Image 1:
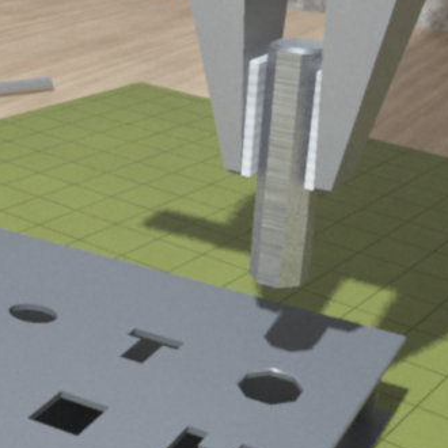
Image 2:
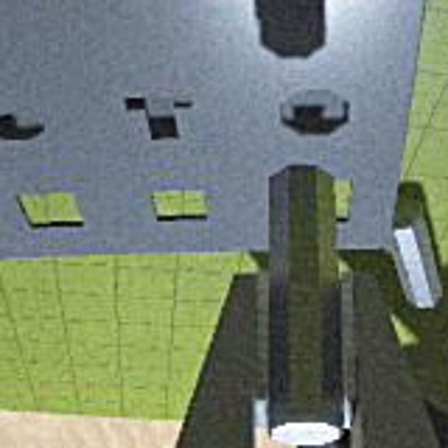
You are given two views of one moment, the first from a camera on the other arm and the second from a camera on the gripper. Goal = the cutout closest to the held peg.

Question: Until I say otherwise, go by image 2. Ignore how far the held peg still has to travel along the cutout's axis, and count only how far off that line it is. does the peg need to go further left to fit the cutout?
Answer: no
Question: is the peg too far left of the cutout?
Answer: yes
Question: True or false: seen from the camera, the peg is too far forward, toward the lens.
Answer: True
